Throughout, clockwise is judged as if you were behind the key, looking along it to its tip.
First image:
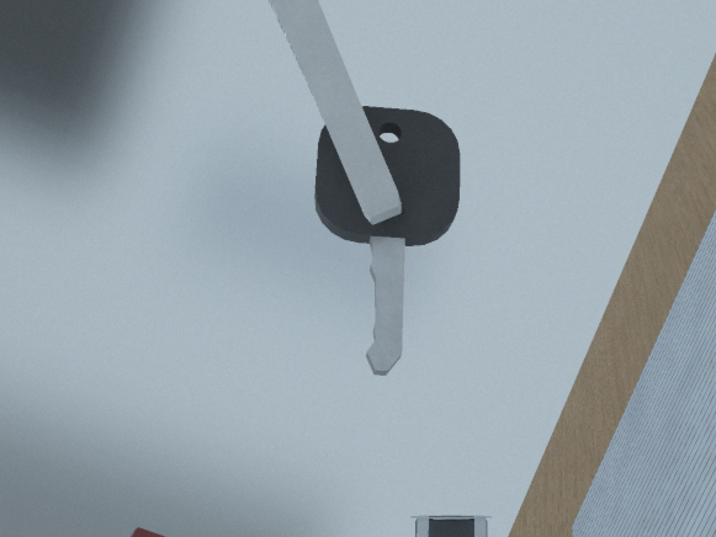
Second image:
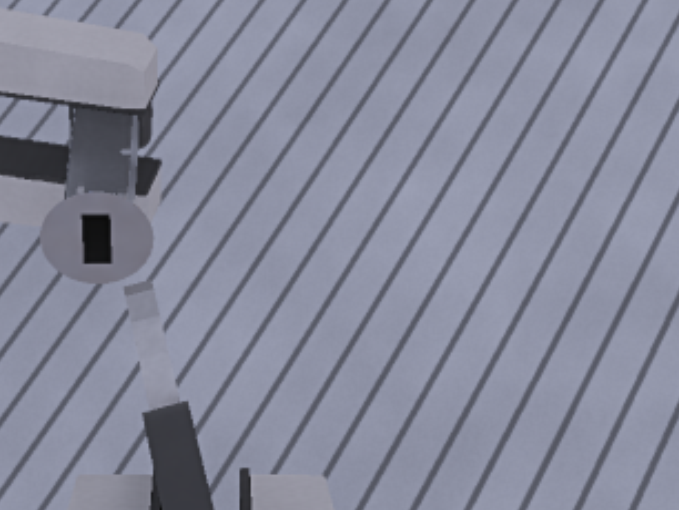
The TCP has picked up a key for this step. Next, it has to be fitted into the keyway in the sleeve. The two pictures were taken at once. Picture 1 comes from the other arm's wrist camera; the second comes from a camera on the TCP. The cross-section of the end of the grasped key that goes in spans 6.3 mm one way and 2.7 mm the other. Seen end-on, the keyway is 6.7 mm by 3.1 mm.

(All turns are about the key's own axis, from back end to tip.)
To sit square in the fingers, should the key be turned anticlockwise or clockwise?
Clockwise
